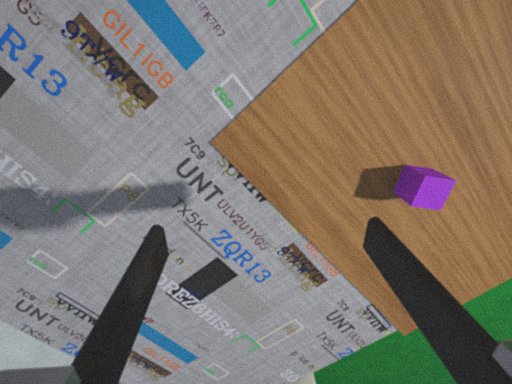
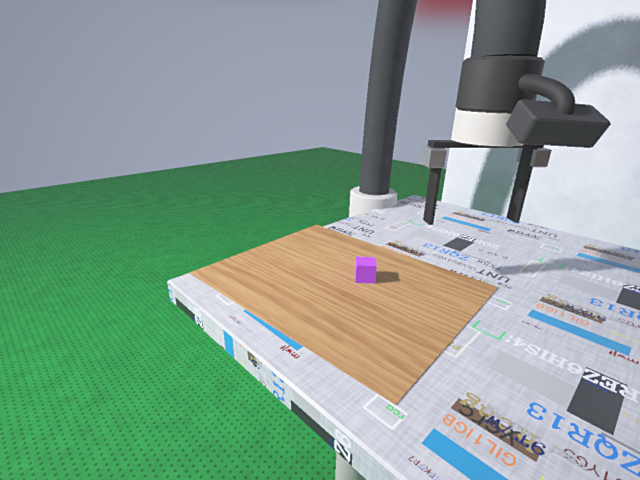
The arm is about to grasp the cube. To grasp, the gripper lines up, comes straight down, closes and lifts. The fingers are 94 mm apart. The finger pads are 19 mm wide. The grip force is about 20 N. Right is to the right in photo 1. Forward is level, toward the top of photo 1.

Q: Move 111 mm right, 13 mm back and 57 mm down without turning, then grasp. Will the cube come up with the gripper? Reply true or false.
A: true
